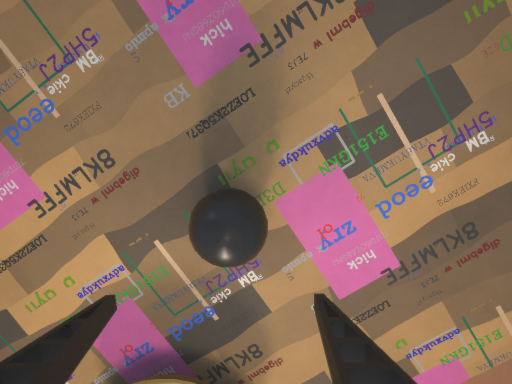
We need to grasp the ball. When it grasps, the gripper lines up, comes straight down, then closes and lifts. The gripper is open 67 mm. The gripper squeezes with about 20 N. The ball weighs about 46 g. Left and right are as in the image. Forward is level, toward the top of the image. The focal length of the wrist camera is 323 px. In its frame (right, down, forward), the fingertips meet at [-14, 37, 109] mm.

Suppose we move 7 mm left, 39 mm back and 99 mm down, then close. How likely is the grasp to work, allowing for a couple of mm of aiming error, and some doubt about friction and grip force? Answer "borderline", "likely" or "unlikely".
unlikely
